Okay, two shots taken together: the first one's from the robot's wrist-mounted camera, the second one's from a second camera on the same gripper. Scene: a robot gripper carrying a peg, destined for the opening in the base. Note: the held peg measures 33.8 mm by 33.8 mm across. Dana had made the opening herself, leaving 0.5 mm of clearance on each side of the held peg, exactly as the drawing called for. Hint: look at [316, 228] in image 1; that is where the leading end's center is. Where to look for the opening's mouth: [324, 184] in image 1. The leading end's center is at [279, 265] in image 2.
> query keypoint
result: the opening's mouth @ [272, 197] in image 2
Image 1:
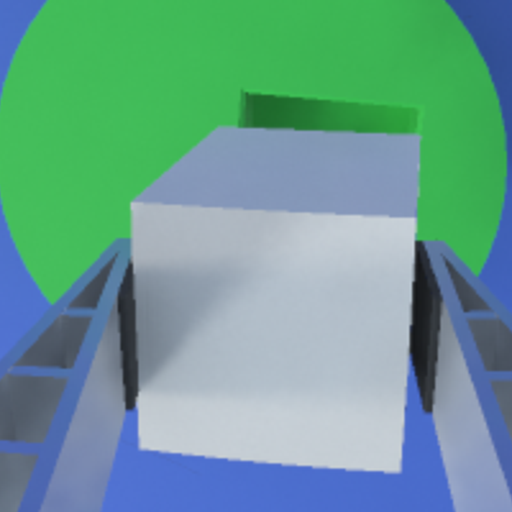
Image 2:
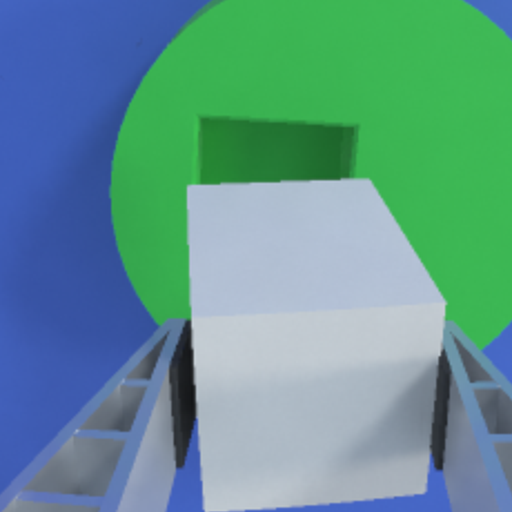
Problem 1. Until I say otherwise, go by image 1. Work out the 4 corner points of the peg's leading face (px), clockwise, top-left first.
[218, 126], [420, 135], [410, 326], [218, 313]
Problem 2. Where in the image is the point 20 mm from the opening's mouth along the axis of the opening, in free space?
[321, 217]
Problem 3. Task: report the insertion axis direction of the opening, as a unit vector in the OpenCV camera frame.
[0.07, -0.19, 0.98]
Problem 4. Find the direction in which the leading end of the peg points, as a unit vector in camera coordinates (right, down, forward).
[0.15, -0.13, 0.98]
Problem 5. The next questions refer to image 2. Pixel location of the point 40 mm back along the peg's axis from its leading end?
[309, 380]
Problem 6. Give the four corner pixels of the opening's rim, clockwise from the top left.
[199, 118], [354, 128], [341, 271], [193, 264]
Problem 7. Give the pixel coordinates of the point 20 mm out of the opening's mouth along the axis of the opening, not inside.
[274, 227]
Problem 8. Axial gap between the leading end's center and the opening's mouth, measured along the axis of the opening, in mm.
34 mm
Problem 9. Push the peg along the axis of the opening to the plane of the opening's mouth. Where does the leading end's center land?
[274, 208]
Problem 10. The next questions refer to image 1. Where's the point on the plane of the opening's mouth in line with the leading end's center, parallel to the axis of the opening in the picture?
[322, 172]
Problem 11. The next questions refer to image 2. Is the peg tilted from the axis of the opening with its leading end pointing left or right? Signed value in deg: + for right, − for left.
-4
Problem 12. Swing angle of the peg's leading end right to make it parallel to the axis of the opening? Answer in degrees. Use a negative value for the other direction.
4
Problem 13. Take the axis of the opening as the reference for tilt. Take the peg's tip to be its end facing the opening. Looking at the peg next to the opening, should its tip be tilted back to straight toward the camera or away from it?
Its tip should be tilted back away from the camera.
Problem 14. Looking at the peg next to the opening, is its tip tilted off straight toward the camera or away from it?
Its tip is tilted off toward the camera.
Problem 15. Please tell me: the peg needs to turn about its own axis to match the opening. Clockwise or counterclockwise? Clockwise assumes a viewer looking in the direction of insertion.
Clockwise
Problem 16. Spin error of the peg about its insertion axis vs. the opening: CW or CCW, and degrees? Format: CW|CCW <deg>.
CCW 4
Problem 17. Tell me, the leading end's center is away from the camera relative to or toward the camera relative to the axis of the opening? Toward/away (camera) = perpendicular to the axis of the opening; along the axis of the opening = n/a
Away
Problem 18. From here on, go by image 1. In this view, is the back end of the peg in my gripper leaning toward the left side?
Yes
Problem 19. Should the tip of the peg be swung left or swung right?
It should be swung left.
